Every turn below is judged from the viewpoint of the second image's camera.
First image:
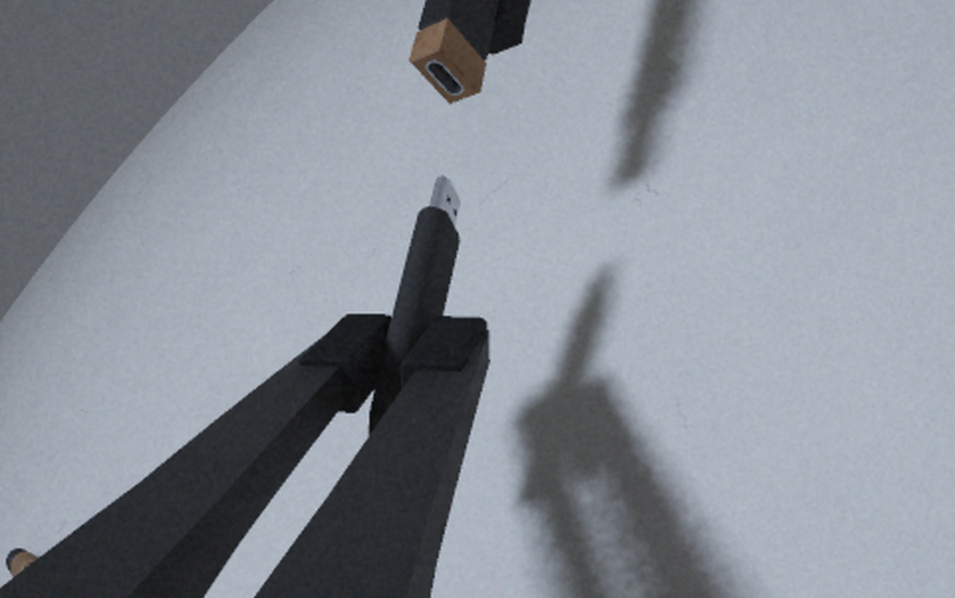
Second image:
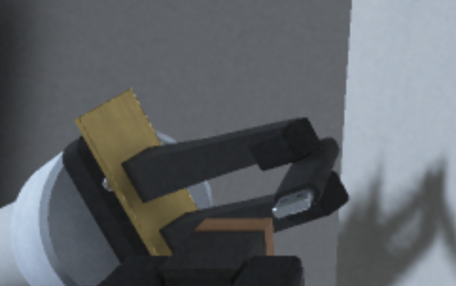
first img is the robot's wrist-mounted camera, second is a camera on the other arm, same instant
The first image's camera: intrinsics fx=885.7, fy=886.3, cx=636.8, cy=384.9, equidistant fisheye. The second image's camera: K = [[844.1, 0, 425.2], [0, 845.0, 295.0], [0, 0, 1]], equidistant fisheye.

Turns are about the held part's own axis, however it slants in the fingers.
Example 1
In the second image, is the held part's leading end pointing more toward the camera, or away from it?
toward
